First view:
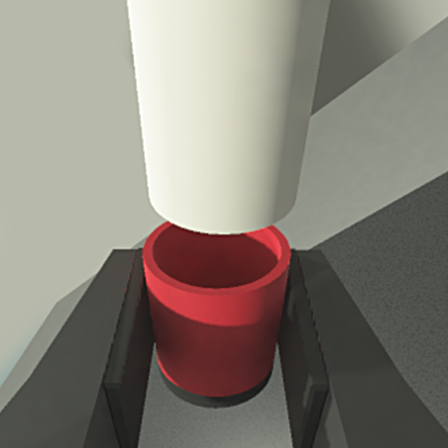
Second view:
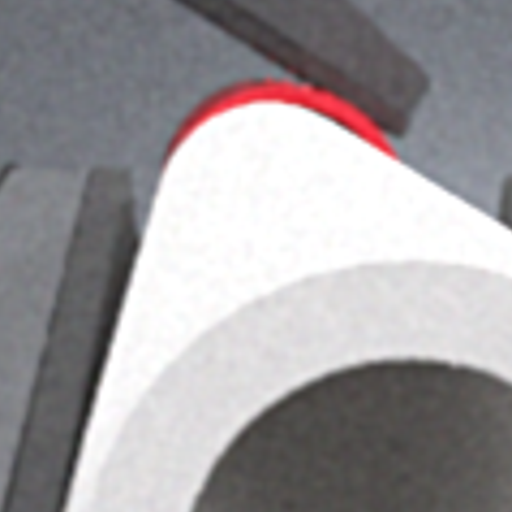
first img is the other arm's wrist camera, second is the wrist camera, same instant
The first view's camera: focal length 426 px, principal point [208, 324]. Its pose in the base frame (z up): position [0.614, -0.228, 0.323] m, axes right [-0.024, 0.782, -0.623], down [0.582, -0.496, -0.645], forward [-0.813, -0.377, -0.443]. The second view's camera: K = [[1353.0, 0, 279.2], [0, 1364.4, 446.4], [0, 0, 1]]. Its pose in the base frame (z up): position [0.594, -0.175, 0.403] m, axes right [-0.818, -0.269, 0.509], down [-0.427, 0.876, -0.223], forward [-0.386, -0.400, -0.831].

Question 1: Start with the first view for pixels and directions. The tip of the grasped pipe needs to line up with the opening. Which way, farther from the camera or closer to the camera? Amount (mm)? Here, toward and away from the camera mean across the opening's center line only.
3.0 mm farther
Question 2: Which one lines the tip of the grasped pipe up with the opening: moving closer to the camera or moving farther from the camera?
Farther
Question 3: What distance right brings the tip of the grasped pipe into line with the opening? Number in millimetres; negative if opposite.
-0.8
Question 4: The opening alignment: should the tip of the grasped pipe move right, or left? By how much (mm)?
0.8 mm left
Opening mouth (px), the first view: [216, 247]
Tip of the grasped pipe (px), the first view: [222, 190]
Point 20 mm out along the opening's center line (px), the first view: [217, 114]
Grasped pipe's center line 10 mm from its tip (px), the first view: [224, 113]
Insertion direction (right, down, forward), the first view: [0.01, 0.71, 0.70]
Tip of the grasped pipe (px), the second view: [267, 222]
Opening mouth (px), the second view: [288, 215]
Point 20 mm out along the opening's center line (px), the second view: [313, 248]
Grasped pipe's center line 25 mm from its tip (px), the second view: [284, 266]
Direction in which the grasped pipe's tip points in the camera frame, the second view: [-0.06, -0.28, 0.96]
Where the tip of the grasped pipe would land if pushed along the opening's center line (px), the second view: [257, 205]
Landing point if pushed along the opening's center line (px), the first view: [221, 258]
